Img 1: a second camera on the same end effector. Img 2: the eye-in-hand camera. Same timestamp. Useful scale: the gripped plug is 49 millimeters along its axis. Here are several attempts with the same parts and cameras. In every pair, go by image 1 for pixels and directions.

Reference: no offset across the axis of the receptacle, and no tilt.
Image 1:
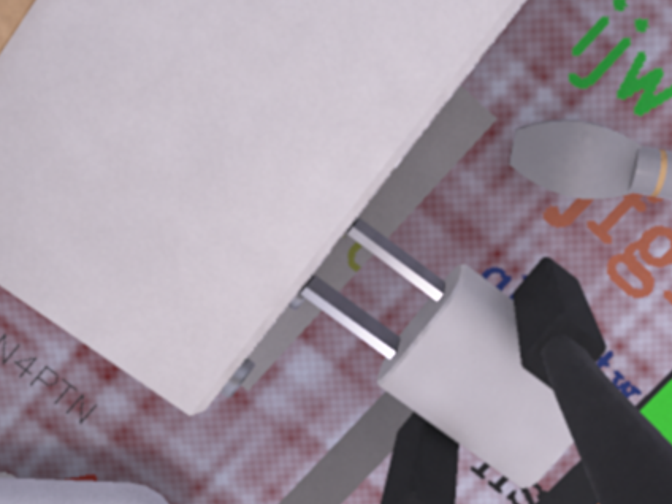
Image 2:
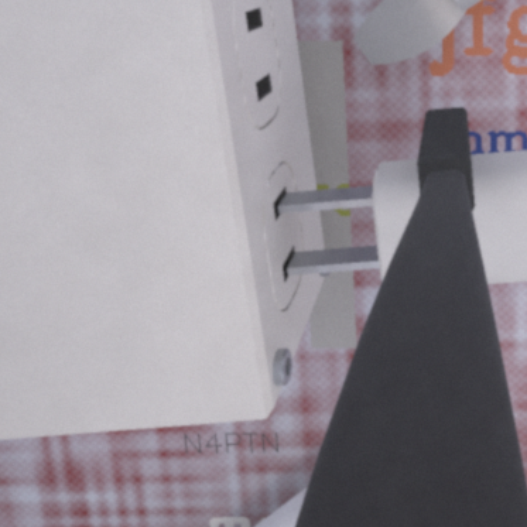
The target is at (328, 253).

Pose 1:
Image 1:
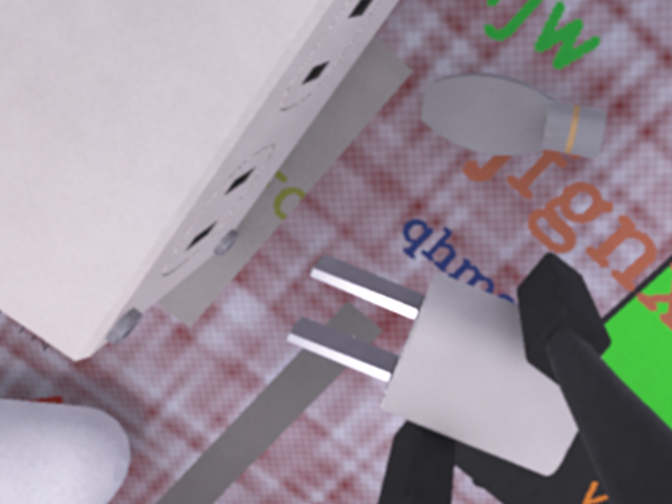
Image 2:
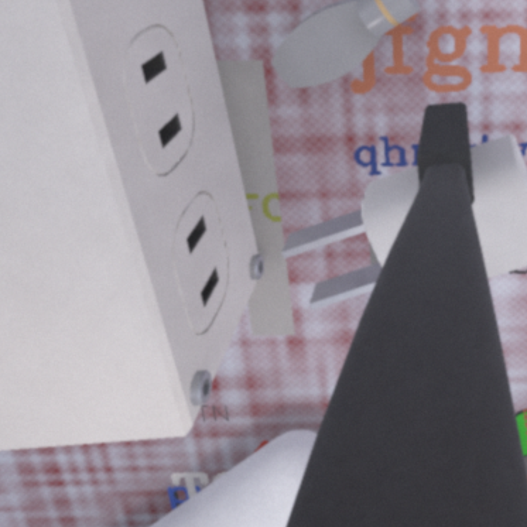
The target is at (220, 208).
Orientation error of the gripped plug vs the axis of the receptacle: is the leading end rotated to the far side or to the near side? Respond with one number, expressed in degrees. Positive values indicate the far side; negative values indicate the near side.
9
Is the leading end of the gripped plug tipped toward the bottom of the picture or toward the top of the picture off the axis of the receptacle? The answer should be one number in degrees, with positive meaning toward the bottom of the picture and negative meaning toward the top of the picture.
13
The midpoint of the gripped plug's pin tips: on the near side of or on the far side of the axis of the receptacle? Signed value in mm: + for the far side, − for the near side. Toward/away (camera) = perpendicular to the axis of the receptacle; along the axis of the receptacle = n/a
-2
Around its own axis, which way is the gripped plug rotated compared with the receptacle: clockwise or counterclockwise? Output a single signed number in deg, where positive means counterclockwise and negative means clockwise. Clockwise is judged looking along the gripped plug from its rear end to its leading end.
-1
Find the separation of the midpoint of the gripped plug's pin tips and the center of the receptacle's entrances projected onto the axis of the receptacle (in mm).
20

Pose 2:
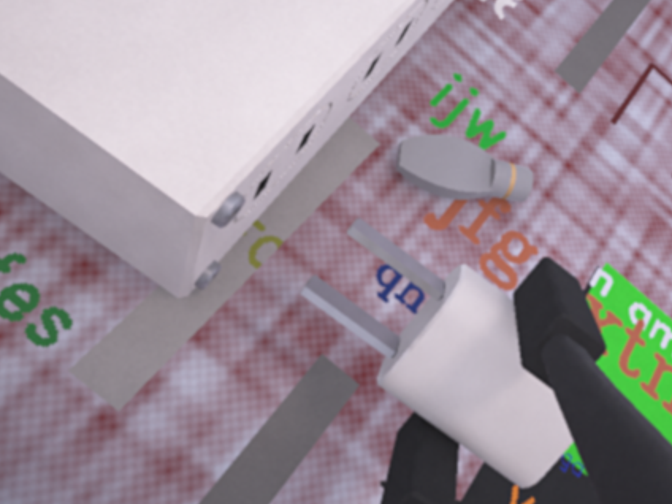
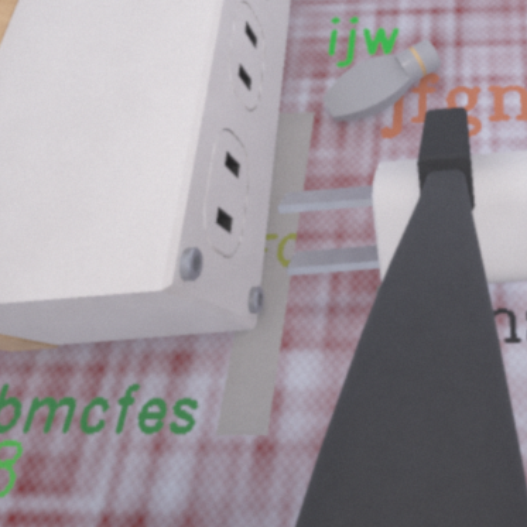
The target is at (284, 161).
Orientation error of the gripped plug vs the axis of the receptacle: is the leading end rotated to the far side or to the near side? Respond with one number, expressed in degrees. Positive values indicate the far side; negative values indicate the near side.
0
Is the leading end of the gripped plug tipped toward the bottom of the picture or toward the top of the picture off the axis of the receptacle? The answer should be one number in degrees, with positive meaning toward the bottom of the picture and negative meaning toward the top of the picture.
0
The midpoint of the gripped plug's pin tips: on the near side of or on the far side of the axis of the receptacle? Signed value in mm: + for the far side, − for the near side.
-15
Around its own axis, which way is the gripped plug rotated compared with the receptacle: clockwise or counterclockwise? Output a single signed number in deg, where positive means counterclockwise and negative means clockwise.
42
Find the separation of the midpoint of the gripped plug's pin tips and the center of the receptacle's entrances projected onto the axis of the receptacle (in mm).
17
